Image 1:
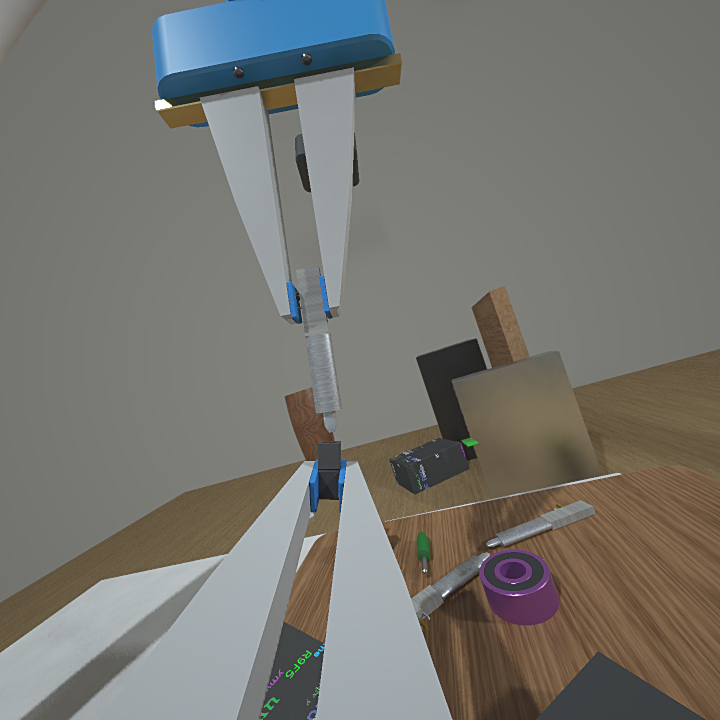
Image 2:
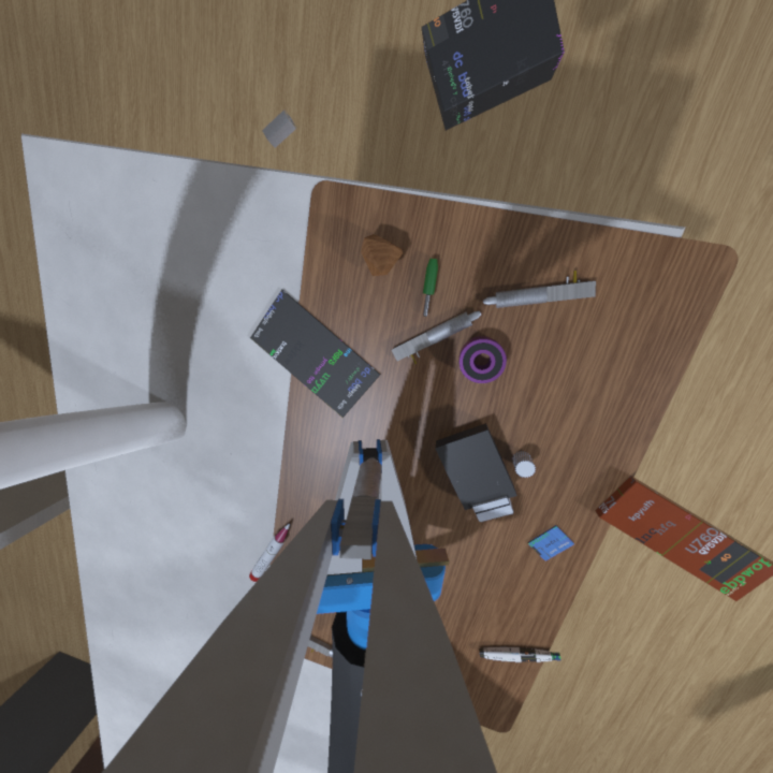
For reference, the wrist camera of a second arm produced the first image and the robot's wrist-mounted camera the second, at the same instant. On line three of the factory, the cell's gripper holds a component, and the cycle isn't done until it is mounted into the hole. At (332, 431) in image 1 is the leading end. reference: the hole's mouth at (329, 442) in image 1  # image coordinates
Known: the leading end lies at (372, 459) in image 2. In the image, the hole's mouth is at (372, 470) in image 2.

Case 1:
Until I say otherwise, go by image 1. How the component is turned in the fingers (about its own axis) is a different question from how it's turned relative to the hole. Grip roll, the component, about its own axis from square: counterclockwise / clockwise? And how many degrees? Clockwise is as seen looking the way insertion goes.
Unclear from this view: probably between 22° clockwise and 7° counterclockwise. I'd look again from closer, or from another side.
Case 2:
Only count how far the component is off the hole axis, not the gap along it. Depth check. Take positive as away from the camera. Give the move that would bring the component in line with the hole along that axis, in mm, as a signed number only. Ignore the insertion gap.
-8.8
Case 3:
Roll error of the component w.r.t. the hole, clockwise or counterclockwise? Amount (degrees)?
Unclear from this view: probably between 21° clockwise and 7° counterclockwise. I'd look again from closer, or from another side.
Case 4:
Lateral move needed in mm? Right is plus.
-1.1 mm
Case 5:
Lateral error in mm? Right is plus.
1.1 mm
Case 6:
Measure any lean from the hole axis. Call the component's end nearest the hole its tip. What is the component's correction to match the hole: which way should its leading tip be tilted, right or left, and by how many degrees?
Left, 8 degrees
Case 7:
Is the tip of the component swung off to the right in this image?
Yes.
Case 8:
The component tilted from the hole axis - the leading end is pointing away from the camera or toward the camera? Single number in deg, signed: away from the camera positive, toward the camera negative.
-6
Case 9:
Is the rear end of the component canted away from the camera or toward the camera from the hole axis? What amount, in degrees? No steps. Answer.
6° away
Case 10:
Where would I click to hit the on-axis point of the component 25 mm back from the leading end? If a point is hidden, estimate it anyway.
(324, 378)
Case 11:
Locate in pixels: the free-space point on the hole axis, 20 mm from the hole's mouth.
(329, 396)
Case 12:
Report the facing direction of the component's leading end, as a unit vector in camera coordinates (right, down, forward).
[0.16, 0.98, -0.11]
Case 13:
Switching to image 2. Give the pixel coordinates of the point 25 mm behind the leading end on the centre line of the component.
(368, 479)
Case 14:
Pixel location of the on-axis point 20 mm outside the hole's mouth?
(375, 489)
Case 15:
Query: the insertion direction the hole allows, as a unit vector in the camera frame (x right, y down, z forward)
[-0.10, -0.28, 0.95]
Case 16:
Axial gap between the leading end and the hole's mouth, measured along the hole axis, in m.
0.0027 m
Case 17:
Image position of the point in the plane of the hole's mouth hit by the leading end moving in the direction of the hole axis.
(372, 456)
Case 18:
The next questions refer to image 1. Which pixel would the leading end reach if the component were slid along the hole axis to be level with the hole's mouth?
(332, 437)
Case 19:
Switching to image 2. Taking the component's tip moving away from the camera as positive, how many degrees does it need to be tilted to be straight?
-6°
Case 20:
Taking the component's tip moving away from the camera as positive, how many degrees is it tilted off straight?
6°
